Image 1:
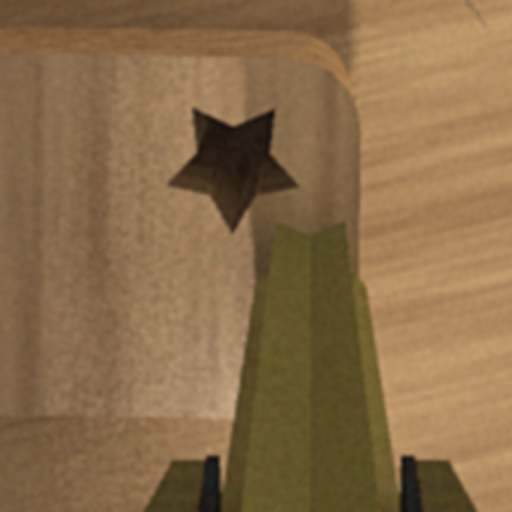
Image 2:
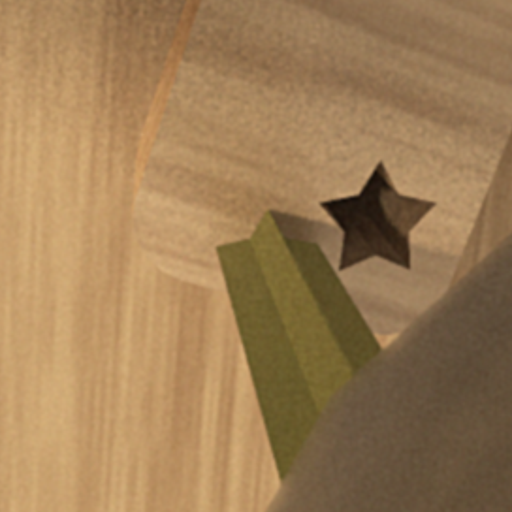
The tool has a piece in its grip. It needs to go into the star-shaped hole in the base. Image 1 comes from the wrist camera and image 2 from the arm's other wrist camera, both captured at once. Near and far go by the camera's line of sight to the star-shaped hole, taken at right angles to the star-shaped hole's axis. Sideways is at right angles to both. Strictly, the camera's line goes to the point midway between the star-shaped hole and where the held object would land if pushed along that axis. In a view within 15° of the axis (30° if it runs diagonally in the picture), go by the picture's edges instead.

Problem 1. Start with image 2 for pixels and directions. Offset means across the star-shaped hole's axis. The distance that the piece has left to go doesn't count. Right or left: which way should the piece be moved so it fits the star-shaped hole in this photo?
right
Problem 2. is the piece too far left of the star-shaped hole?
yes
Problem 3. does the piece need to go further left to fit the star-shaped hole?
no
